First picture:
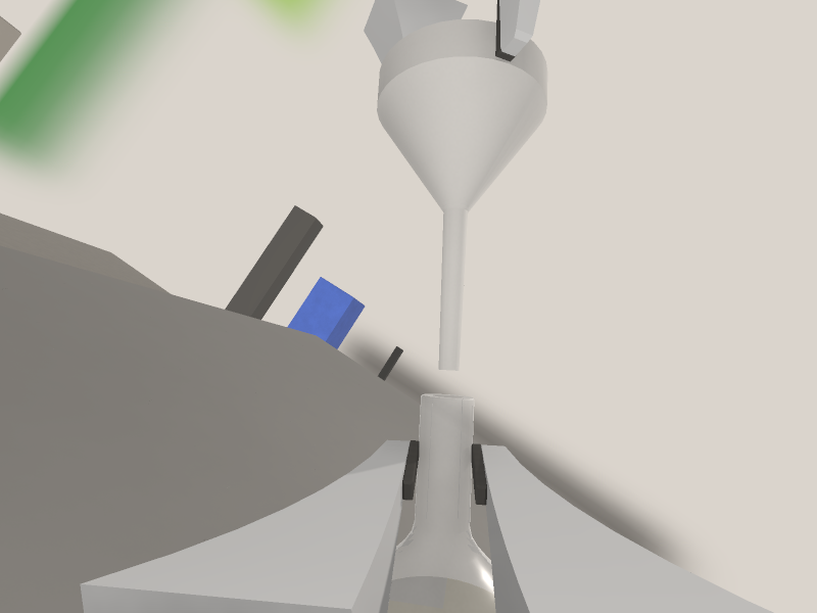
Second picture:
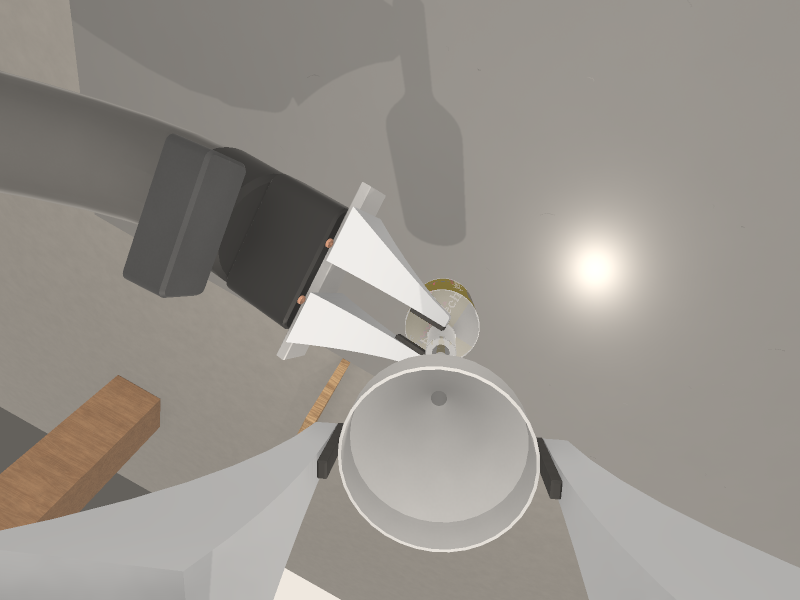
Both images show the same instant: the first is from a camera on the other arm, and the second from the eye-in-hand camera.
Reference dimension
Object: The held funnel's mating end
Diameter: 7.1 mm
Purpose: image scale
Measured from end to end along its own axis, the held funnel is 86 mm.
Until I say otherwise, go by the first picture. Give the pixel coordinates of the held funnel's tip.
(448, 370)

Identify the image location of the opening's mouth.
(447, 396)

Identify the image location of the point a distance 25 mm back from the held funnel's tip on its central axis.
(452, 281)

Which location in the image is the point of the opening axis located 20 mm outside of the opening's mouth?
(450, 323)

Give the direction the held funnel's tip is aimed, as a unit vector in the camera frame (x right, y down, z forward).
[-0.06, 0.99, -0.13]

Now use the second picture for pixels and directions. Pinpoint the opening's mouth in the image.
(440, 353)

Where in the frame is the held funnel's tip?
(440, 358)

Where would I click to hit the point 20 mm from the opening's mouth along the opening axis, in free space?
(440, 367)

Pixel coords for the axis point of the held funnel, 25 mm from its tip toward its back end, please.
(439, 377)

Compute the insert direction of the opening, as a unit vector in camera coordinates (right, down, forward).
[0.11, -0.17, 0.98]

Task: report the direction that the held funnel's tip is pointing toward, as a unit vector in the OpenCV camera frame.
[0.11, -0.17, 0.98]

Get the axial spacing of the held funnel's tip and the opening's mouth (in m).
0.0071

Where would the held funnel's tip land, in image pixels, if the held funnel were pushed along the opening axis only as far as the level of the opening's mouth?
(440, 353)

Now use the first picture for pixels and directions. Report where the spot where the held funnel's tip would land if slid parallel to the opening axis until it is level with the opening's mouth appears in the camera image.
(447, 396)
